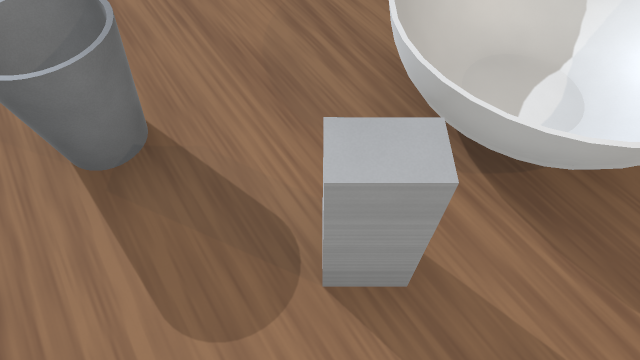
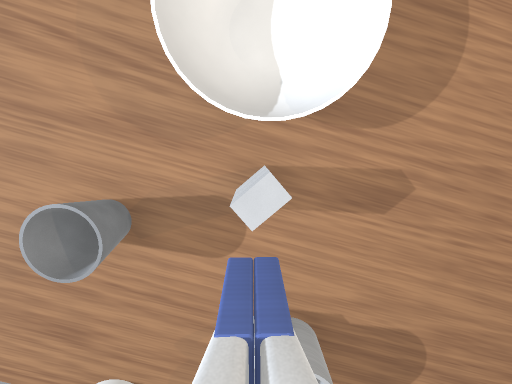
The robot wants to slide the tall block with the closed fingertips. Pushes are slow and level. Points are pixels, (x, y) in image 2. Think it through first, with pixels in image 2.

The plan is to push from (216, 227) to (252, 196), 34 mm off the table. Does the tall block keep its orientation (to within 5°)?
Center of mass: (259, 193)
The line of the push goes through the center of mass.
That leaves almost no lever to turn it.
Answer: Yes.
